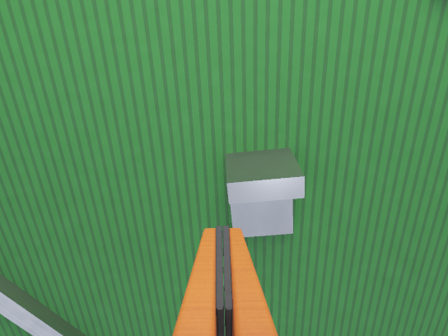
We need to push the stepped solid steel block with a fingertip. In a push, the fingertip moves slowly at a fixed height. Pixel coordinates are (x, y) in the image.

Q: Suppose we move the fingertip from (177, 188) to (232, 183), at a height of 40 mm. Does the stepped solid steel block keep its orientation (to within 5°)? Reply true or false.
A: false

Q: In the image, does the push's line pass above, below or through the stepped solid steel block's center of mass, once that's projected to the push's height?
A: Above it

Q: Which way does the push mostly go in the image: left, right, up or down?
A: right
